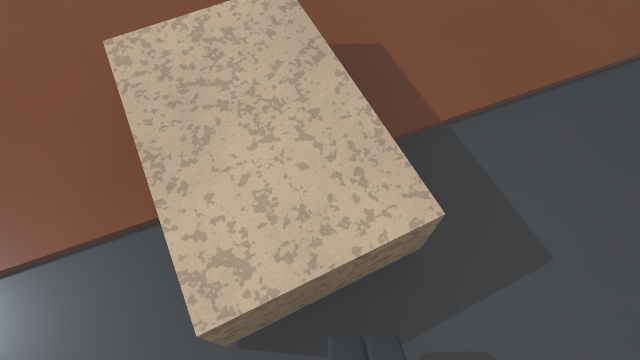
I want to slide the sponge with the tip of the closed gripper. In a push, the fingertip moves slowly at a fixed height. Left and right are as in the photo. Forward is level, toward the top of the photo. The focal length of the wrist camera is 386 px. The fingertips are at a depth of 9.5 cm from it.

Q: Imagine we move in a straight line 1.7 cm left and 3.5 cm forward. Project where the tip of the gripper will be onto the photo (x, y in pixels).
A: (298, 219)

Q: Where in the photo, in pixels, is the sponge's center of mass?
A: (258, 142)

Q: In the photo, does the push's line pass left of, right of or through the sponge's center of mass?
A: Through it

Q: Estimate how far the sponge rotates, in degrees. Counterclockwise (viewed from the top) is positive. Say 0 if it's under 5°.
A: 0

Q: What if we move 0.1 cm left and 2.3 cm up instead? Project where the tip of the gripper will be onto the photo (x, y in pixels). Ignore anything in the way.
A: (368, 344)
